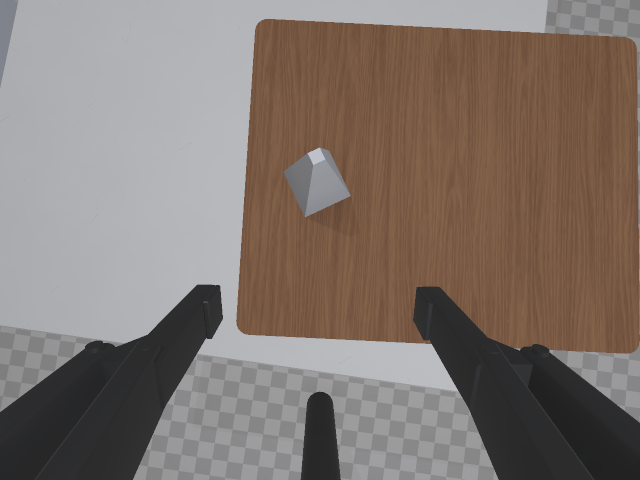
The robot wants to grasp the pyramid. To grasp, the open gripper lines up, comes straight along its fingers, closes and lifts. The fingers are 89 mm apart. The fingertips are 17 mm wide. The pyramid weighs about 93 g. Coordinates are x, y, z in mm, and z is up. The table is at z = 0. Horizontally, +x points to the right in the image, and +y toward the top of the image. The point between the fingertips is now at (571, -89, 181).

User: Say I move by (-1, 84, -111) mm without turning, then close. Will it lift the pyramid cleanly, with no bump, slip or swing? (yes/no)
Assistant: no
